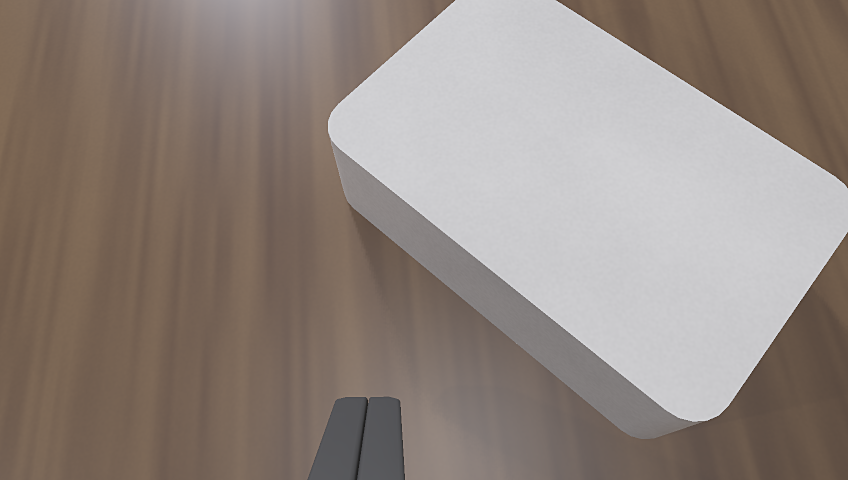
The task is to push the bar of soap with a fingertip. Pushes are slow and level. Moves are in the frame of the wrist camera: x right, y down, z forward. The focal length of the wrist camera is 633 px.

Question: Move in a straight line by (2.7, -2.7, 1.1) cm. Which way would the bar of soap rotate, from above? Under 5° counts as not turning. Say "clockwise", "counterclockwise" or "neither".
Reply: neither
